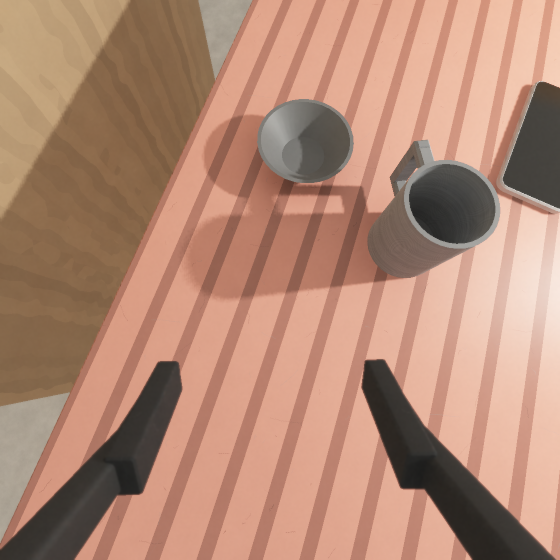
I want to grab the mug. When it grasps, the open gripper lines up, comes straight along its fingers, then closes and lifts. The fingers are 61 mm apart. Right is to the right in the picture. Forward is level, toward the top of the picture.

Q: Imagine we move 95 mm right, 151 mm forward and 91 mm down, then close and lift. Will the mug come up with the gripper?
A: No.

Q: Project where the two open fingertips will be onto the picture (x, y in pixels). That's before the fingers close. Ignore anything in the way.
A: [360, 152] and [441, 153]

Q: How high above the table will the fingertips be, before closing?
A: 81 mm

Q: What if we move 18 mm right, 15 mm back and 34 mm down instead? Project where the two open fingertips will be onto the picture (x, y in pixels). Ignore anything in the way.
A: [243, 404] and [383, 402]

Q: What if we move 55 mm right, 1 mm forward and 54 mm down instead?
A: [320, 366] and [438, 365]

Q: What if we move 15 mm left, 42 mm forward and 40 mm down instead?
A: [179, 279] and [304, 279]

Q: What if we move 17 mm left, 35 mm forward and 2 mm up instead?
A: [139, 274] and [311, 273]

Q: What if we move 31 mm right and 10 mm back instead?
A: [272, 406] and [455, 404]

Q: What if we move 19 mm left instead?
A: [123, 375] and [306, 373]

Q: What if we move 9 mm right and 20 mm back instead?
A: [204, 439] and [393, 436]

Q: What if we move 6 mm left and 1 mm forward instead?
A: [162, 371] and [343, 369]
